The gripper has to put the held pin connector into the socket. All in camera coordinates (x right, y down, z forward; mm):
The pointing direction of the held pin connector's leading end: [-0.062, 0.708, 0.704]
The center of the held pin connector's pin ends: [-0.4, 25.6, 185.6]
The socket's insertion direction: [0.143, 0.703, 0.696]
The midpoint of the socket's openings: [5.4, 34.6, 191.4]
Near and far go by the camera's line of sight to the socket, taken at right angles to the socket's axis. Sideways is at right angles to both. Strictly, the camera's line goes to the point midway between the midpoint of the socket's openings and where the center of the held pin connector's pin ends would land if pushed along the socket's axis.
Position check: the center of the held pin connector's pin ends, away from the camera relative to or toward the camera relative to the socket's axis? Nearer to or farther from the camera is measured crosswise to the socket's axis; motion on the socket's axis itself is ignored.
Away

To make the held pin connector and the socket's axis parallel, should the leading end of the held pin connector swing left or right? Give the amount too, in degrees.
Right, 12 degrees

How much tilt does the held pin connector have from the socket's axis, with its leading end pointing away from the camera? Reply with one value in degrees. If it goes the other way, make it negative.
2

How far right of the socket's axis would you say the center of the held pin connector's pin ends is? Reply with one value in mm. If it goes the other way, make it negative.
-3.8
